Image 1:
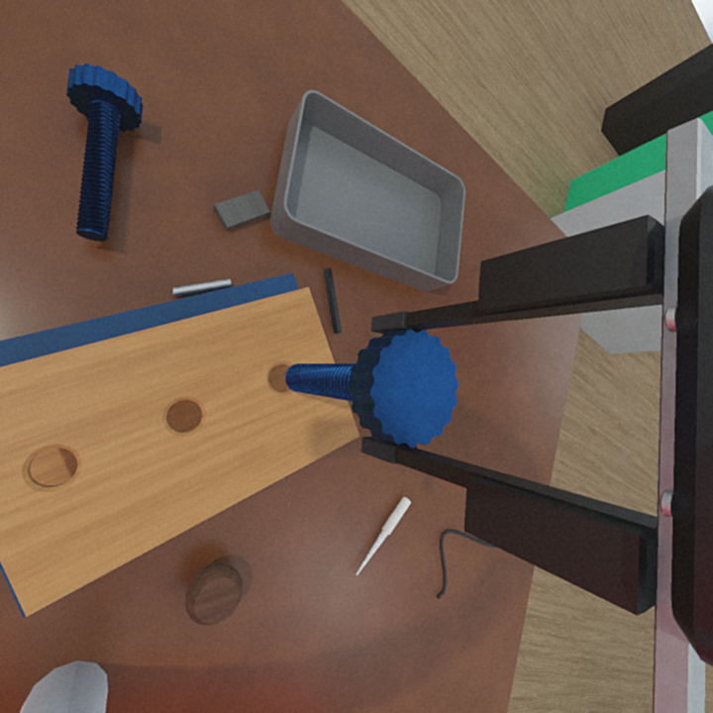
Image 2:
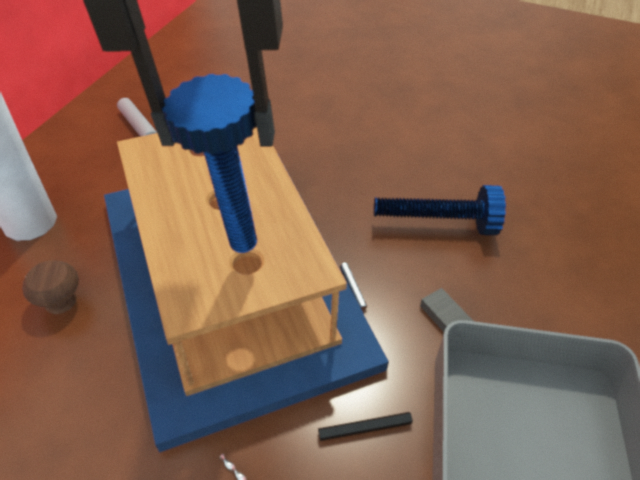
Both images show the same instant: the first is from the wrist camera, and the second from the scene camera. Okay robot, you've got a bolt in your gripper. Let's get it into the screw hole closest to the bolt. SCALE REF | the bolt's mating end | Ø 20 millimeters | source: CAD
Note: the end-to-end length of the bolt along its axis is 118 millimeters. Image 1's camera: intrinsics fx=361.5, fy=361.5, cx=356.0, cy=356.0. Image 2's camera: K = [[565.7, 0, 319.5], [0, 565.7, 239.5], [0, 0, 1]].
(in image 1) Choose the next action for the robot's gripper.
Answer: Tilt the bolt's back end 4 degrees up in the image and 3 degrees toward the camera, pivoting on its leading end. Shift the bolt 2.4 mm toward the camera. Then push it straight in.
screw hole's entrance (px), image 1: (283, 378)
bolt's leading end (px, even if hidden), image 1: (297, 377)
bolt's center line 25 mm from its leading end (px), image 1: (314, 379)
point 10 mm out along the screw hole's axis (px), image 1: (287, 377)
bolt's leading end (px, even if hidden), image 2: (243, 242)
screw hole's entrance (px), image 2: (247, 261)
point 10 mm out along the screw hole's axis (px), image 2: (245, 252)
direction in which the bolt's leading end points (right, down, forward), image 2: [0.05, 0.63, 0.78]
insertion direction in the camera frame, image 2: [-0.01, 0.67, 0.74]
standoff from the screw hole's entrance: 23.1 mm
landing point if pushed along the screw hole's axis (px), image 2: (246, 263)
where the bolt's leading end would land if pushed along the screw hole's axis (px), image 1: (286, 378)
